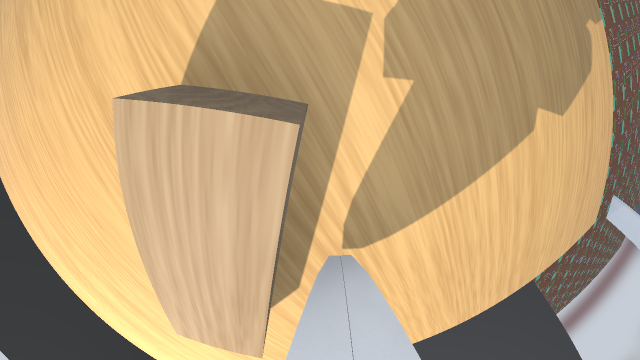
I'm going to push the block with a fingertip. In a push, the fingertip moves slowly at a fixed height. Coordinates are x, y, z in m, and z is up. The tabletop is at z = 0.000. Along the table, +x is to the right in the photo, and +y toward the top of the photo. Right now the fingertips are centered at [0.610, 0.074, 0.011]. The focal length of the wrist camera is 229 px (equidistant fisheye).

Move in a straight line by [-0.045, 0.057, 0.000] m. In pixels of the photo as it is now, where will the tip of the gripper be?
[232, 159]

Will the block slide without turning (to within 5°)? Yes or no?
No

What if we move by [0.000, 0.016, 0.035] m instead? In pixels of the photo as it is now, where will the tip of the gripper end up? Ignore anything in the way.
[347, 303]

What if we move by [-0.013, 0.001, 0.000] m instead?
[314, 263]

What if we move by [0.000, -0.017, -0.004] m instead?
[337, 279]
